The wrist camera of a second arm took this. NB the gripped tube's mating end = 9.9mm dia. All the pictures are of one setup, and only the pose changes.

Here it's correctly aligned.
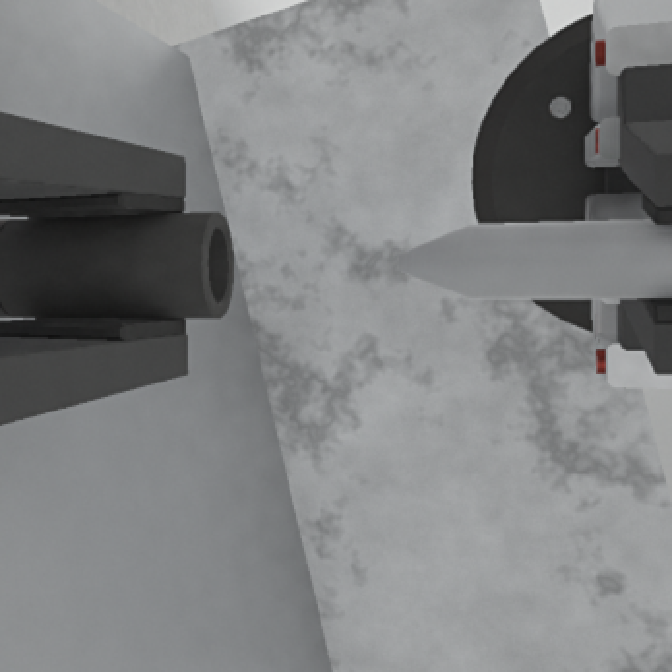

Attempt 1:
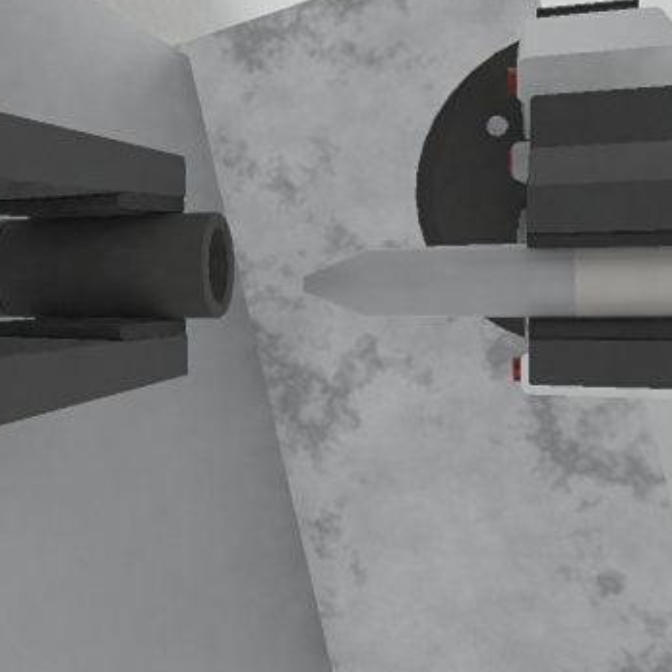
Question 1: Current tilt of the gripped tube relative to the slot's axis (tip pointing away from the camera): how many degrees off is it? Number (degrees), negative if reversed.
-2
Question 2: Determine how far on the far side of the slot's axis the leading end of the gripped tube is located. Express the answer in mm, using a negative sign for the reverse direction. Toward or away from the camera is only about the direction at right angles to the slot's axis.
5.7

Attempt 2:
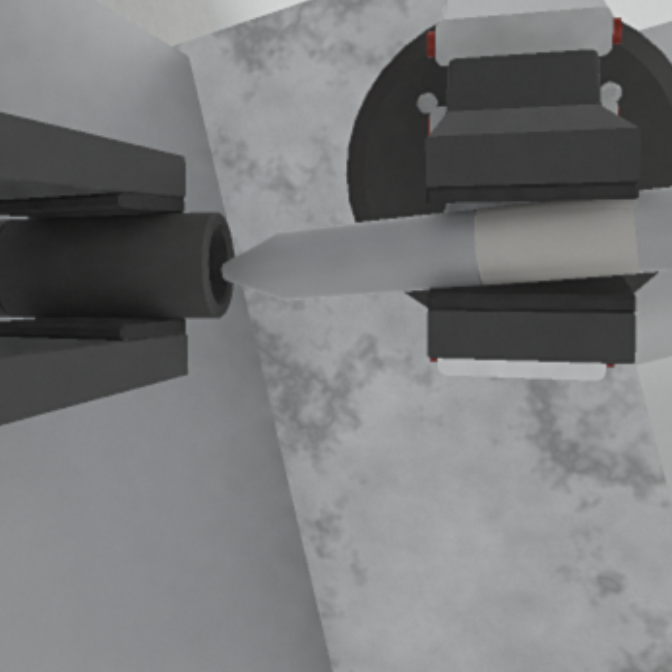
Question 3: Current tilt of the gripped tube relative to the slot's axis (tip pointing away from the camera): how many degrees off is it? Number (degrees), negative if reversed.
6
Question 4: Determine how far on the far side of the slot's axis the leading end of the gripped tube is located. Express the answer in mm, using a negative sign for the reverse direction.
1.3

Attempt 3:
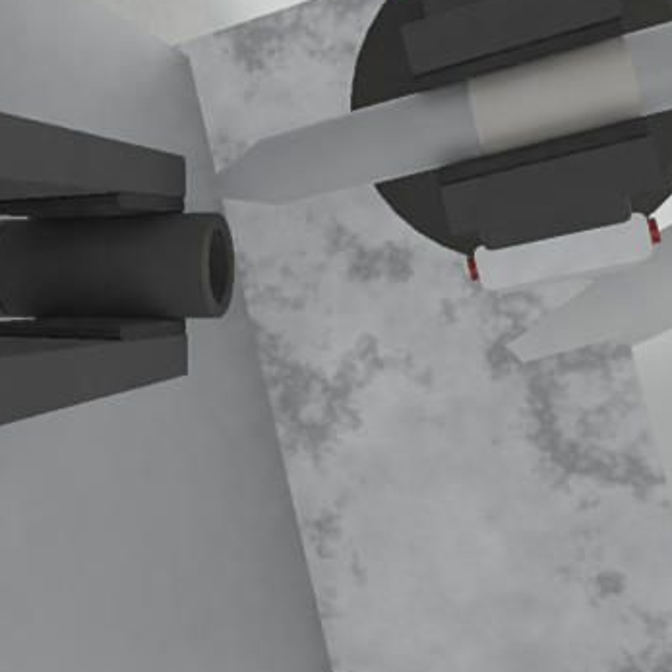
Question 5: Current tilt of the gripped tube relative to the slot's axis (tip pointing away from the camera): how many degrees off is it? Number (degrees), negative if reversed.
0
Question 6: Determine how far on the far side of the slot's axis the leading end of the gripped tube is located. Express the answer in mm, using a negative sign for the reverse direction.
-5.2

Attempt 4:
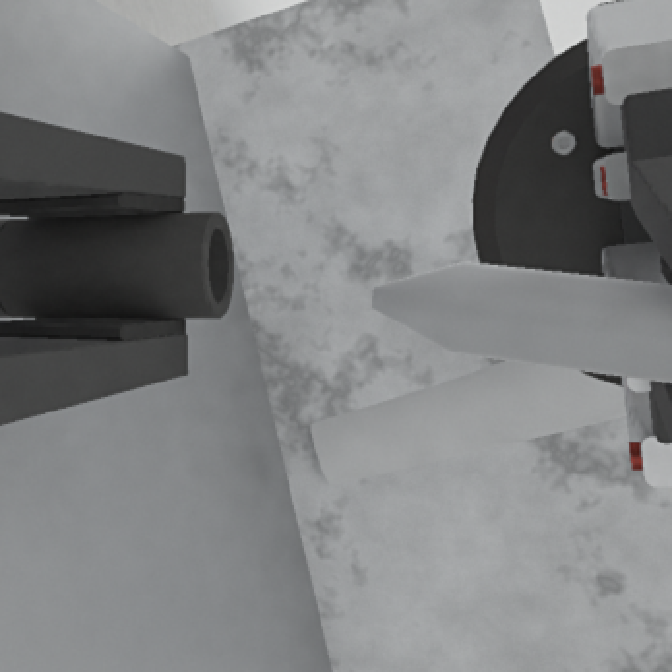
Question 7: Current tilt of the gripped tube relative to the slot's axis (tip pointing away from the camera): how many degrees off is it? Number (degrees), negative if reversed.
-2
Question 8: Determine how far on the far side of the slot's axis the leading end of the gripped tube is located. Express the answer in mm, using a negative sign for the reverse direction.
-27.7

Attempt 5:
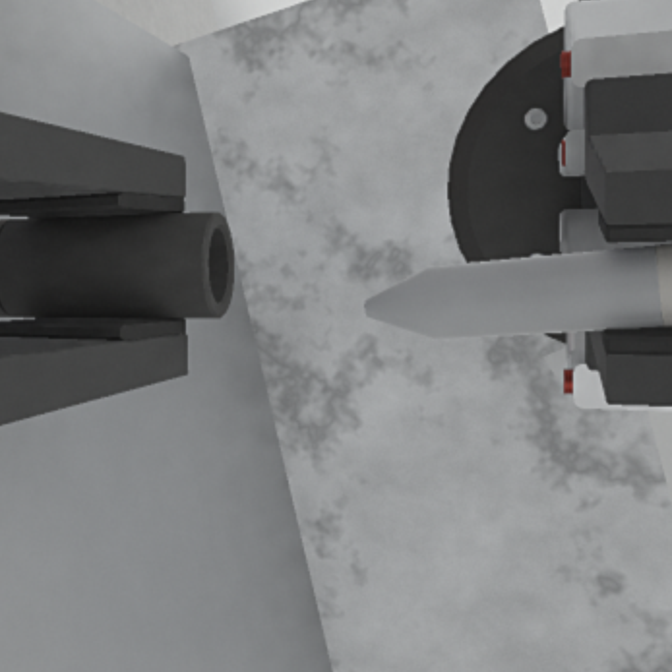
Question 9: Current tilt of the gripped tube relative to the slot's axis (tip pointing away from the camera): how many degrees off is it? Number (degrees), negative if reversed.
6
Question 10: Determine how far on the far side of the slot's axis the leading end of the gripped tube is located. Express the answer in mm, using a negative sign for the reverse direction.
1.0

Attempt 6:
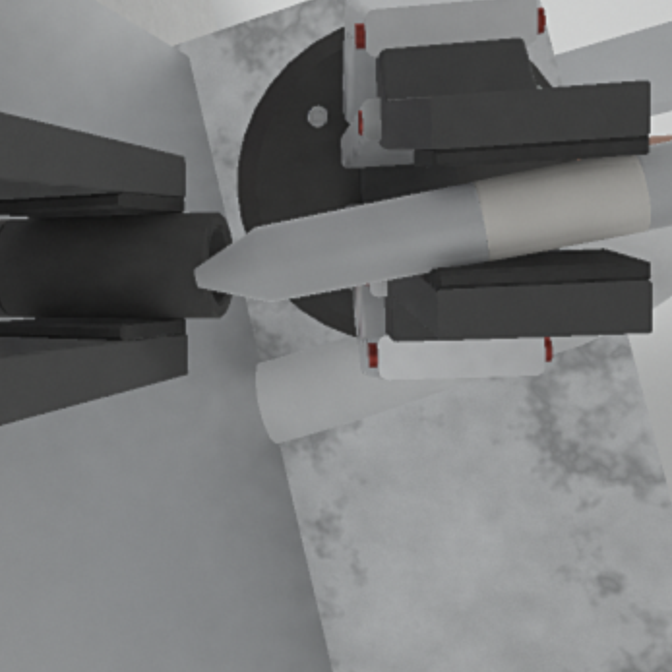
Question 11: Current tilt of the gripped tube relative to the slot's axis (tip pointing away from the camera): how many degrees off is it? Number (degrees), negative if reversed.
-8
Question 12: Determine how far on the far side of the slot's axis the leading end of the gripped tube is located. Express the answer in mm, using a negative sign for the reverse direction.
-14.8

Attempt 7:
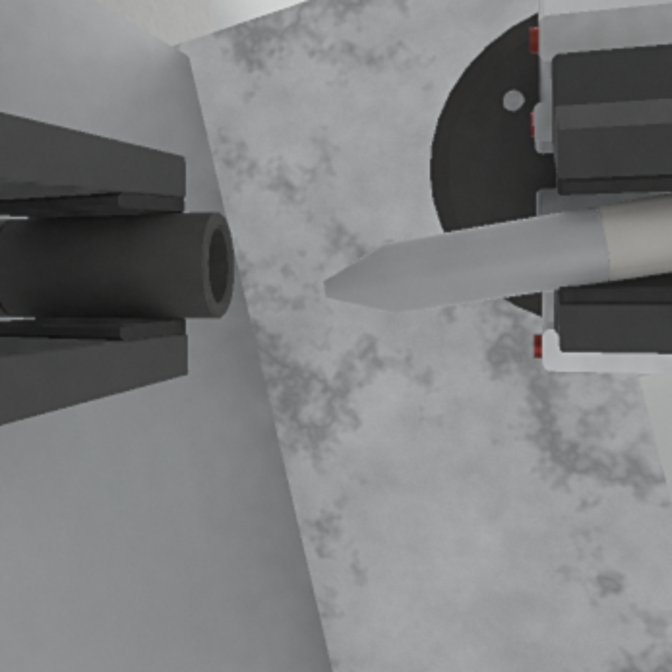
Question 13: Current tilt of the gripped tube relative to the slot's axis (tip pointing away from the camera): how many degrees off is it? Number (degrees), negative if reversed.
-6
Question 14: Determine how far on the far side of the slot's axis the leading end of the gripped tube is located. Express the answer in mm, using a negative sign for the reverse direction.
1.2
